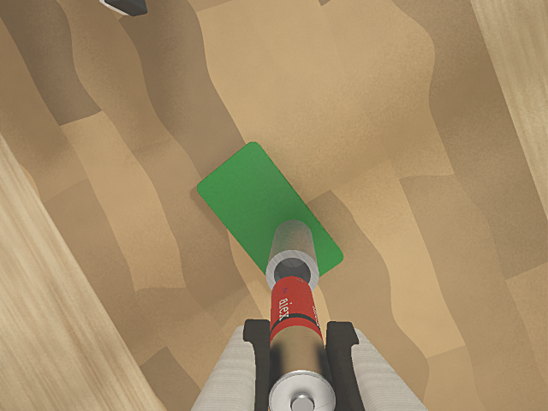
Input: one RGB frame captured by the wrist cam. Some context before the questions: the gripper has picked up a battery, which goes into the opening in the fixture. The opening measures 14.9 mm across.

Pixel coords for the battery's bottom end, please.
(291, 294)

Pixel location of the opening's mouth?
(292, 275)

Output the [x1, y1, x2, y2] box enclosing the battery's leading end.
[271, 275, 311, 313]

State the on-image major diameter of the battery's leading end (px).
40

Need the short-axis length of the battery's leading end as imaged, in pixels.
37

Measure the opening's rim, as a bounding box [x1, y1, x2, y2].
[273, 257, 310, 292]

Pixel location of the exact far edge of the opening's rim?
(291, 292)

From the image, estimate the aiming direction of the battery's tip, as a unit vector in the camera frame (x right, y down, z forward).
[0.02, -0.19, 0.98]

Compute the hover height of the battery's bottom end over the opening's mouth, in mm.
17.4

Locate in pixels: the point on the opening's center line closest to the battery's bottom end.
(291, 294)

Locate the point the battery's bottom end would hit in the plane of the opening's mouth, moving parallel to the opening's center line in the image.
(292, 275)

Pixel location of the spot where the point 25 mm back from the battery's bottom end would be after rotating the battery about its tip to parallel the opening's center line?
(290, 334)

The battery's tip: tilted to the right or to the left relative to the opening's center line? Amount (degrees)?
3 deg left

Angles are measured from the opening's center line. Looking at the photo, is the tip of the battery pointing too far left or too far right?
It's pointing too far left.

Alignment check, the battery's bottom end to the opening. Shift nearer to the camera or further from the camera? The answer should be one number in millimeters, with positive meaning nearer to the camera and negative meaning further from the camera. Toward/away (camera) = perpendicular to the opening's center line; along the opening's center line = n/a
0.3
